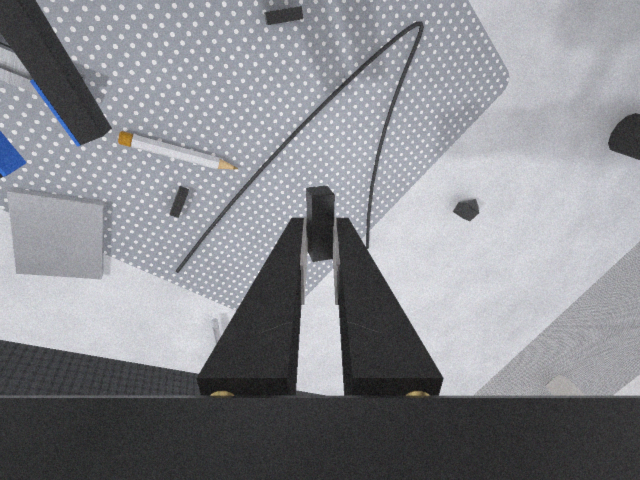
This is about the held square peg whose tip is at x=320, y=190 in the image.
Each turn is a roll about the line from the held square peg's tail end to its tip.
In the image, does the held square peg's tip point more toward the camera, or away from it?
toward
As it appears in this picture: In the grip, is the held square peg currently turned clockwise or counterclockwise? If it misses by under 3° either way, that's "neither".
counterclockwise
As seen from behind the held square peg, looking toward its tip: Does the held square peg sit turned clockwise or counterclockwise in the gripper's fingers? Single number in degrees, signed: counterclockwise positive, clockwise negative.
-16
